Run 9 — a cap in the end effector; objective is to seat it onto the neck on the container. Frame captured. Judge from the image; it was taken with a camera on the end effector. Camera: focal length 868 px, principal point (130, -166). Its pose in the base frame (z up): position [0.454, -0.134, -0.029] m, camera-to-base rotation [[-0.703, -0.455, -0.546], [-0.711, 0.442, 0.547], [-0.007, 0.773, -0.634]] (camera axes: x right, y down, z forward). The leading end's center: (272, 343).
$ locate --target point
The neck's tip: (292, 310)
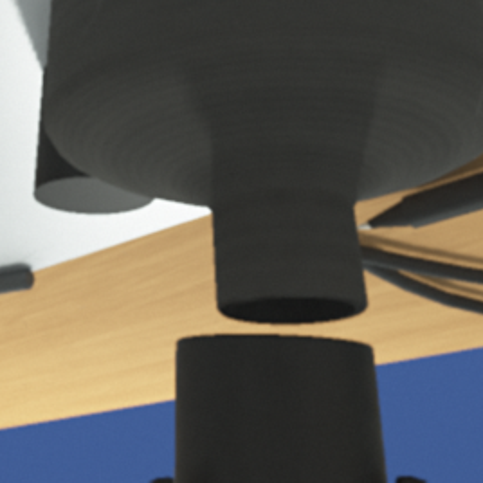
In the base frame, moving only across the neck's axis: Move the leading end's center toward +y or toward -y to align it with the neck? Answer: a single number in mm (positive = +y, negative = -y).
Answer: -4.6
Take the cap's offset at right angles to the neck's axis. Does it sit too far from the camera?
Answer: Yes.
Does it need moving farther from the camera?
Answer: No.
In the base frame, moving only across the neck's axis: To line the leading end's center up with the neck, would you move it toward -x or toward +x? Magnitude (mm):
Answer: 1.7 mm +x
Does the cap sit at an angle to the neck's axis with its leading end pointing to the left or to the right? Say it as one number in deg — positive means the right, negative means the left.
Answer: 2
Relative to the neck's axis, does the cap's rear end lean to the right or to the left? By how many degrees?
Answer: 2° left
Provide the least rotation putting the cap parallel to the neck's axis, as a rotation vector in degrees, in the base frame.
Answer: [4, 2, 0]
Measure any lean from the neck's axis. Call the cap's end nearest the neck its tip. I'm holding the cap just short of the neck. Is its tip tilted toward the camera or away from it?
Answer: Toward the camera.
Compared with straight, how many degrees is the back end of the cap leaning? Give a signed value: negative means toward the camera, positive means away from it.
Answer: +4°
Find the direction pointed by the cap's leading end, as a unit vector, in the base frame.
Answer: [0.03, -0.07, -1.00]
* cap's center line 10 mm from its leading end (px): (277, 443)
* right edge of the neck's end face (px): (368, 309)
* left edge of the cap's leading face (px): (175, 341)
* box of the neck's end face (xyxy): [216, 294, 368, 325]
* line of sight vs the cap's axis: 85°
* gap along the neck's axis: 2.8 mm
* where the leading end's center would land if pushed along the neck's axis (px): (270, 318)
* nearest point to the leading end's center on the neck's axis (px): (294, 337)
